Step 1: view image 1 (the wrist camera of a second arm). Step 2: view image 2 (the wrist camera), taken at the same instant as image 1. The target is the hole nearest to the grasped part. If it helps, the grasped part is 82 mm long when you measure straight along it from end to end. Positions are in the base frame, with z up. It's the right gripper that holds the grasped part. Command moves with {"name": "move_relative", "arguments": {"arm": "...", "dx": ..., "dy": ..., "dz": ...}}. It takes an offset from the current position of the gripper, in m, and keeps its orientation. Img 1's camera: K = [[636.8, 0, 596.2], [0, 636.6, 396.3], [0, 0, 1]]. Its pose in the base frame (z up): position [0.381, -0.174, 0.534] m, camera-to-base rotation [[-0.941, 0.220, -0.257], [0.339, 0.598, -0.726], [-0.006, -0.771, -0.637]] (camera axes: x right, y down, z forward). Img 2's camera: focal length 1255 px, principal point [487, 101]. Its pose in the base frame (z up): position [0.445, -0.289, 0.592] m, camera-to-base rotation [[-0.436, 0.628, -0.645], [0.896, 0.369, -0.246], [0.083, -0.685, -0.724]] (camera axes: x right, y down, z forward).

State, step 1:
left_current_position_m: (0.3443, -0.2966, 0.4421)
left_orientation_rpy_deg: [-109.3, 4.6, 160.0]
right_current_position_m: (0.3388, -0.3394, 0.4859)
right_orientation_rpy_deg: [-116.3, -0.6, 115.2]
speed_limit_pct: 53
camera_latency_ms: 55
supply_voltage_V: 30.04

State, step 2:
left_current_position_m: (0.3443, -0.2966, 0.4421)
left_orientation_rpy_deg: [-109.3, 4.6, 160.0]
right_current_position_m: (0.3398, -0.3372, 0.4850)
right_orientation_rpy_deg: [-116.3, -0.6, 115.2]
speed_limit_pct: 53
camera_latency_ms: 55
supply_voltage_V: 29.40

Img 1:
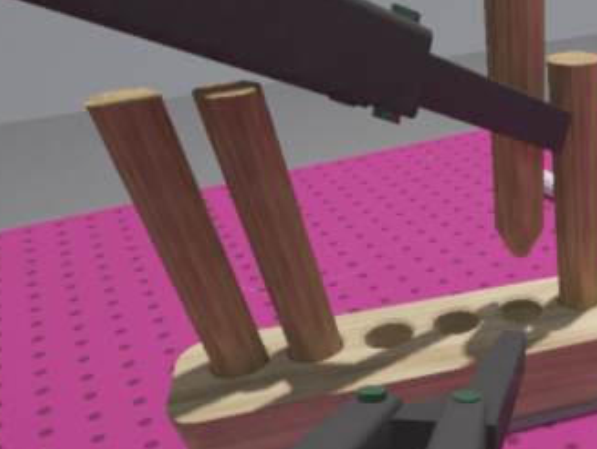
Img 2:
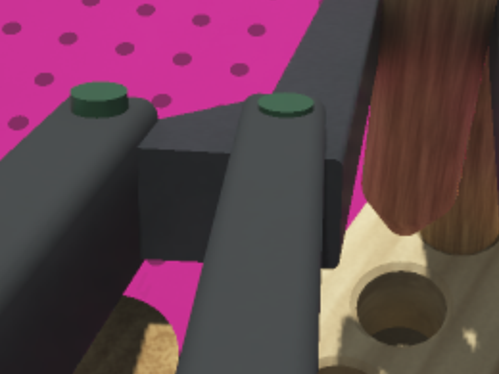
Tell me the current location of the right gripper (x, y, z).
(0.3398, -0.3372, 0.4850)
